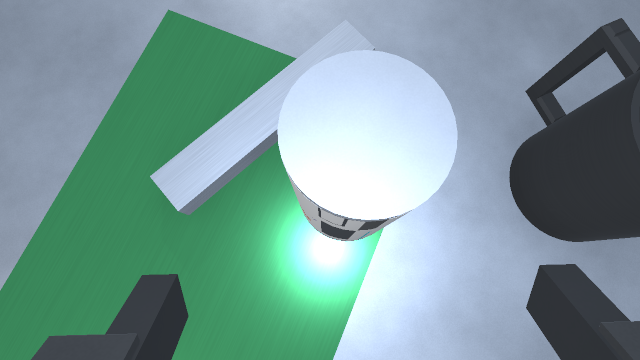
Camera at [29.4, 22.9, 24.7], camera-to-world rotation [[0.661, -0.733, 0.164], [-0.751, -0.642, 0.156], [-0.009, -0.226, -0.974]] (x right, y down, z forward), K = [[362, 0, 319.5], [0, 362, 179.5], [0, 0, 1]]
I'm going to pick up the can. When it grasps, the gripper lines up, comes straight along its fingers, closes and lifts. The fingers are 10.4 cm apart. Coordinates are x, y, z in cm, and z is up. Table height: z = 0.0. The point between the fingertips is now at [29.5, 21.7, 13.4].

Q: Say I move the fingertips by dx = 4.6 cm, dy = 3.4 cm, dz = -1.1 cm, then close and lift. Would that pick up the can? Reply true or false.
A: true

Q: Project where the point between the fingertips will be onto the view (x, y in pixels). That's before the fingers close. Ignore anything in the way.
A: [364, 125]

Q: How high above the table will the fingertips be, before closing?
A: 12.2 cm
